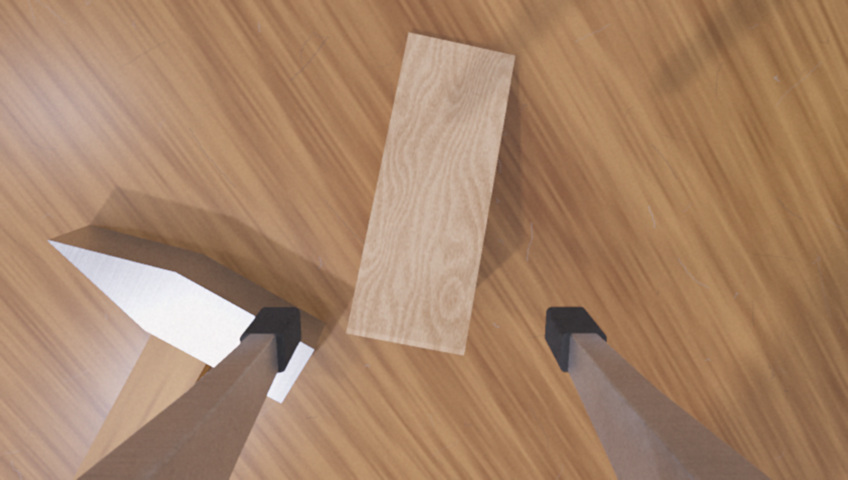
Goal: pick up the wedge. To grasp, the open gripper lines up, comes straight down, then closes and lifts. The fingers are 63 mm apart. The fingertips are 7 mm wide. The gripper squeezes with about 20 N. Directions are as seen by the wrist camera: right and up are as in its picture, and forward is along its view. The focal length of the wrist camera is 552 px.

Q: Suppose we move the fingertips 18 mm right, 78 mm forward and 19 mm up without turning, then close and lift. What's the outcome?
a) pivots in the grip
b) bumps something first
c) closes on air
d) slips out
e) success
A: b
